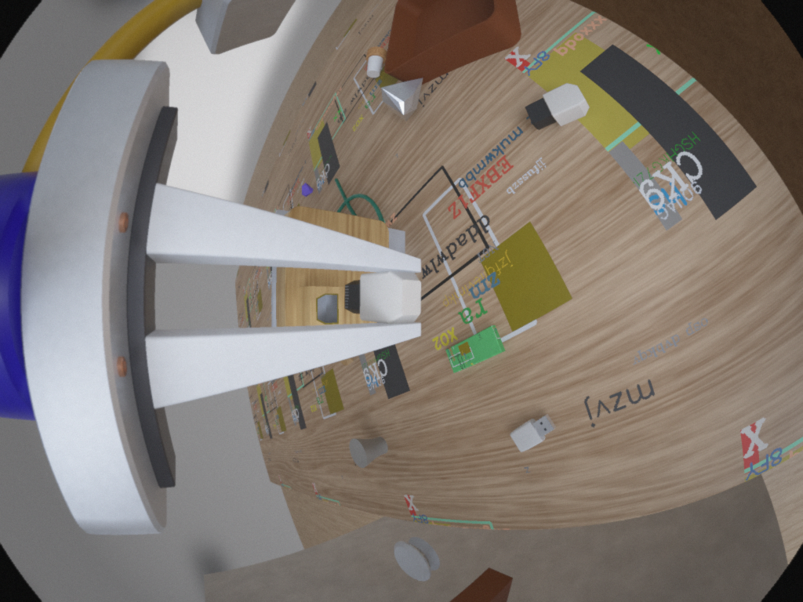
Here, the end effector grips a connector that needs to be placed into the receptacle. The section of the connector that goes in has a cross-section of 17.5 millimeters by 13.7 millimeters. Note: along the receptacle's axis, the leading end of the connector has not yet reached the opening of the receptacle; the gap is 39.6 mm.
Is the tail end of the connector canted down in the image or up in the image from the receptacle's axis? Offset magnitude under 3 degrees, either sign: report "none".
none
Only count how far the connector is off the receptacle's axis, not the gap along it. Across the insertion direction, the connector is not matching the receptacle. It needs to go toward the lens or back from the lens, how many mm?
Back from the lens, 3.0 mm.
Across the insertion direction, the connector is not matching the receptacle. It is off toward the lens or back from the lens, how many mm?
Toward the lens, 3.0 mm.
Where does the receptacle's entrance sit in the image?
[327, 308]
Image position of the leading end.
[355, 296]
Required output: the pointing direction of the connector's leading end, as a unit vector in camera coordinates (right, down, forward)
[-0.66, -0.02, 0.75]
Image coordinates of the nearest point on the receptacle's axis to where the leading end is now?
[360, 310]
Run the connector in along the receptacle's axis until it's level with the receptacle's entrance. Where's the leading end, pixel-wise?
[323, 297]
